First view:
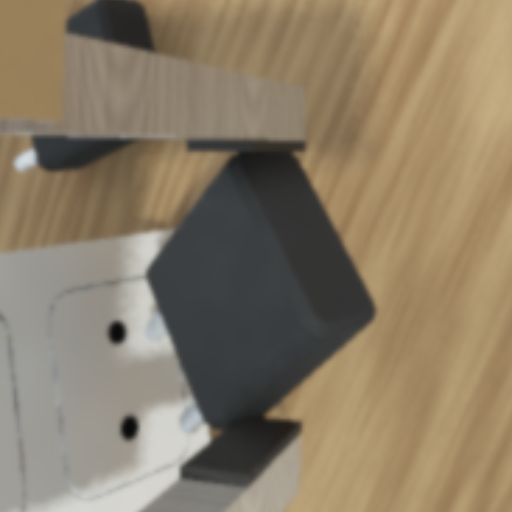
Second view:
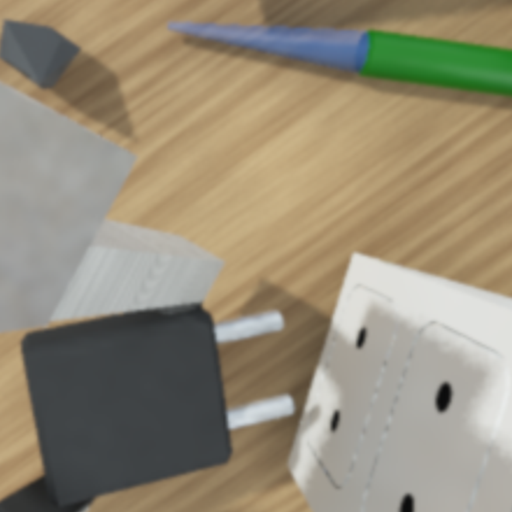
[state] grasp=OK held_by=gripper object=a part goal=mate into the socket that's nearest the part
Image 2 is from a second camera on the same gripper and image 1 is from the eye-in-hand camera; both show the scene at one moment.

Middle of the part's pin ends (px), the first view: [170, 377]
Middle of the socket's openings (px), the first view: [123, 379]
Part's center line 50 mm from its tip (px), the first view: [294, 242]
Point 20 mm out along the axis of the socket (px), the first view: [189, 375]
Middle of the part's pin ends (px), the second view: [285, 361]
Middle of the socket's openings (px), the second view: [348, 379]
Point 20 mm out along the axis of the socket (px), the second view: [260, 355]
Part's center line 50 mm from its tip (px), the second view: [53, 415]
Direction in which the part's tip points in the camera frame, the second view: [0.96, -0.18, 0.20]
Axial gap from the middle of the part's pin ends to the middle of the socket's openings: 14.3 mm
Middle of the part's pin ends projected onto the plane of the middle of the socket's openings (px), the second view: [348, 379]
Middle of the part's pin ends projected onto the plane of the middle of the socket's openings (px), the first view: [123, 379]

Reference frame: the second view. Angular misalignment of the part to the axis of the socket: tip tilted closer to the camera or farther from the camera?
Farther

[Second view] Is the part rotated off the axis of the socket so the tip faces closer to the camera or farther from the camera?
Farther

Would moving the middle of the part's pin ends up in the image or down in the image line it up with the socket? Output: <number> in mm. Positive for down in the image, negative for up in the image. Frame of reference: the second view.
0.0

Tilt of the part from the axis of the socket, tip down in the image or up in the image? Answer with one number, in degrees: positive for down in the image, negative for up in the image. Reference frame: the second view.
-27

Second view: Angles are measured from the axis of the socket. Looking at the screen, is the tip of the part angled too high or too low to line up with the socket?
Too high

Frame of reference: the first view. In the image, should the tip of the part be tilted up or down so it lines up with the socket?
up

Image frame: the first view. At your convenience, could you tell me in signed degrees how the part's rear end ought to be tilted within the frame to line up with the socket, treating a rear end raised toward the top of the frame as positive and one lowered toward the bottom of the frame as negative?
-23°
